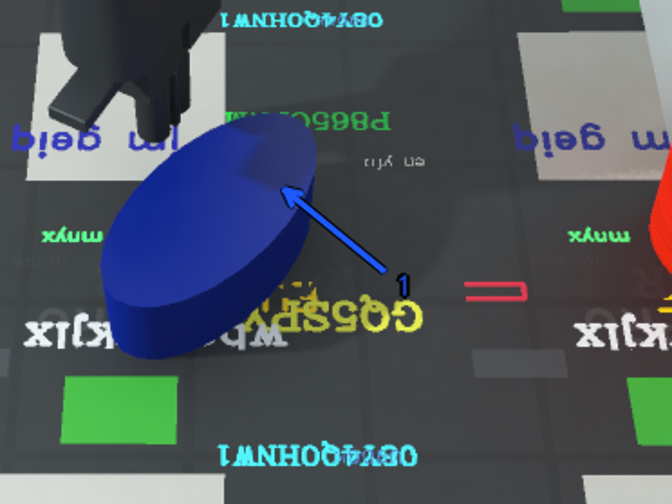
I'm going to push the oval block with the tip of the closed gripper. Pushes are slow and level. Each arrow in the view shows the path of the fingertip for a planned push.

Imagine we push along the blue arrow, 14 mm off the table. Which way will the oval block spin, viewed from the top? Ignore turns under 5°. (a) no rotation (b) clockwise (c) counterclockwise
c
